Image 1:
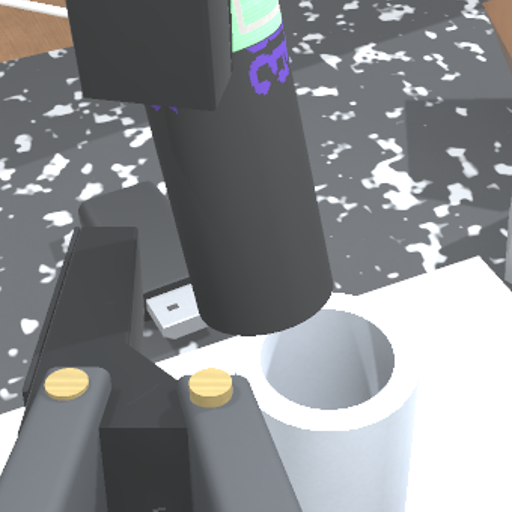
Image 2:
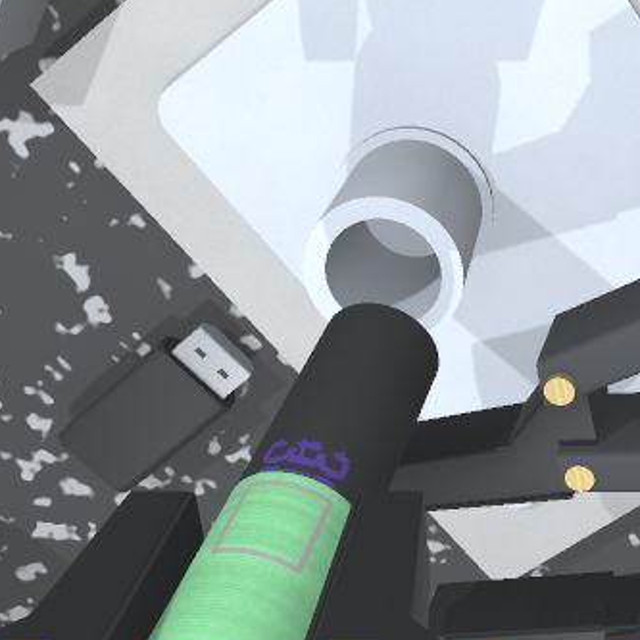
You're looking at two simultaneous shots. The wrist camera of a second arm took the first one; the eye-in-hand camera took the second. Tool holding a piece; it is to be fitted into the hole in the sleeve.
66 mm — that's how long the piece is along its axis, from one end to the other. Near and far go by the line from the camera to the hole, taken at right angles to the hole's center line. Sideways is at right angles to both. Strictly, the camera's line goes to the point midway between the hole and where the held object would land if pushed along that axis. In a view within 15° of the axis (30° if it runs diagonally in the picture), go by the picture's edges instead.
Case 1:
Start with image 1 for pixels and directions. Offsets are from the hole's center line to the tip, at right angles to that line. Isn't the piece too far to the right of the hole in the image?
No
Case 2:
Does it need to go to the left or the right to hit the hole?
right
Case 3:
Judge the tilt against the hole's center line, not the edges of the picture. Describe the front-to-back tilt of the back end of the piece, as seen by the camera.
Leaning away from the camera
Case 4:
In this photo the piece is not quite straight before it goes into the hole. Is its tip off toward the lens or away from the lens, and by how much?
Toward the lens, 11.0°
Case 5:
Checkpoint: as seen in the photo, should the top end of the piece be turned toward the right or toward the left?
right
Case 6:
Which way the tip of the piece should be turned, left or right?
It should be turned to the left.
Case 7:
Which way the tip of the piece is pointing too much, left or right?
It points too much to the right.
